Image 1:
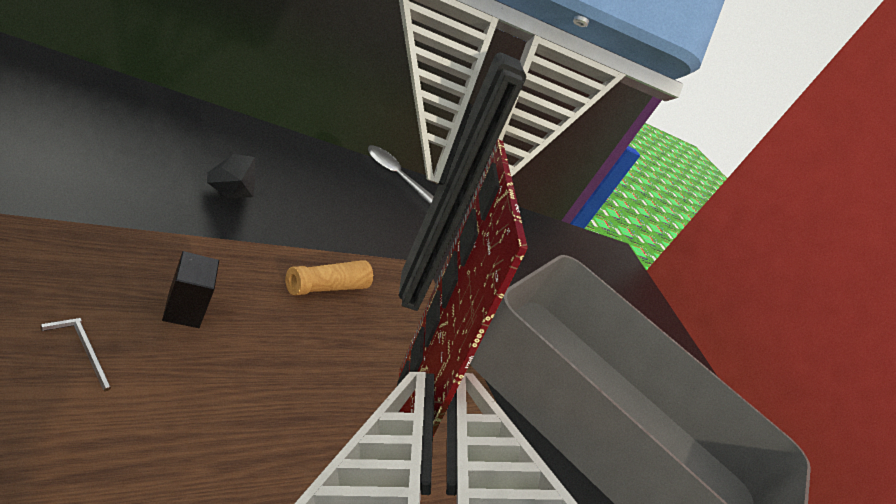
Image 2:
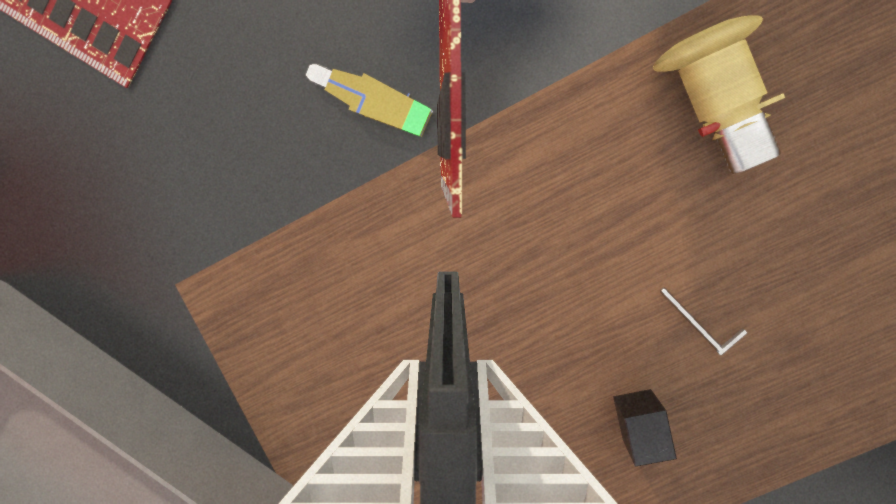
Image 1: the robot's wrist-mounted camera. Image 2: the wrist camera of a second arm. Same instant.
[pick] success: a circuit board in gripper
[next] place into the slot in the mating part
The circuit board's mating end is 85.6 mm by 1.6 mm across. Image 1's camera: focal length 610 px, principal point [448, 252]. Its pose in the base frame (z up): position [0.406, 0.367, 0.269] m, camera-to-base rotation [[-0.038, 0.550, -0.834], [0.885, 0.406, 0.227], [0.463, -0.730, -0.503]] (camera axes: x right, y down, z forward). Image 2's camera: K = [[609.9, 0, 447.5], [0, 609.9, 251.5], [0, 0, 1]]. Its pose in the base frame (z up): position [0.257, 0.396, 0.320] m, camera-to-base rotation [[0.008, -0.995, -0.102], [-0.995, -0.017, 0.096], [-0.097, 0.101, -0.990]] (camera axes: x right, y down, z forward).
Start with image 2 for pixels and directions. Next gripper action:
Move the circuit board 9.0 mm nearer to the camera. Then guide it straight in.
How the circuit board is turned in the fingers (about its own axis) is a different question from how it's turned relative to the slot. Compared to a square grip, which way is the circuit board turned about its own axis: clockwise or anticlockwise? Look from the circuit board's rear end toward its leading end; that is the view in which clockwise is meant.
clockwise
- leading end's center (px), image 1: [445, 266]
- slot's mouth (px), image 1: [456, 205]
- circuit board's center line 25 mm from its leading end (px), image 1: [445, 316]
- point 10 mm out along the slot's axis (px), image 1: [456, 218]
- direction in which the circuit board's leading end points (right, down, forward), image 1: [0.00, -0.50, 0.86]
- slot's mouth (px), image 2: [447, 311]
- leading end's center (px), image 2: [448, 198]
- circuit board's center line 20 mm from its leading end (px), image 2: [447, 113]
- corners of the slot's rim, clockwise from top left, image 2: [444, 274], [451, 274], [453, 379], [442, 379]
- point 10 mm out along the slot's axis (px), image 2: [447, 270]
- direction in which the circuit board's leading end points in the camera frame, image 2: [0.01, 0.99, 0.17]
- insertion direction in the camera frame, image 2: [0.00, 0.98, 0.18]
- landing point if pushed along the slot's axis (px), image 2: [448, 301]
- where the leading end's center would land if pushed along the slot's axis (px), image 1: [446, 227]
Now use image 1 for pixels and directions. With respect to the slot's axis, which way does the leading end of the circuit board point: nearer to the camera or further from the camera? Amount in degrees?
0.9 degrees nearer
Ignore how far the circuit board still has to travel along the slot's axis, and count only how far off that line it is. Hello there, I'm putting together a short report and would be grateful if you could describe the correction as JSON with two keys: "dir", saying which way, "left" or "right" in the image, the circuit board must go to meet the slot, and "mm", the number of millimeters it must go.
{"dir": "right", "mm": 3.6}
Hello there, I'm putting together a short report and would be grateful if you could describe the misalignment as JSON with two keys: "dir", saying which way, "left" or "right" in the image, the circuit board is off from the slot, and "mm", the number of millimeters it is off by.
{"dir": "left", "mm": 3.6}
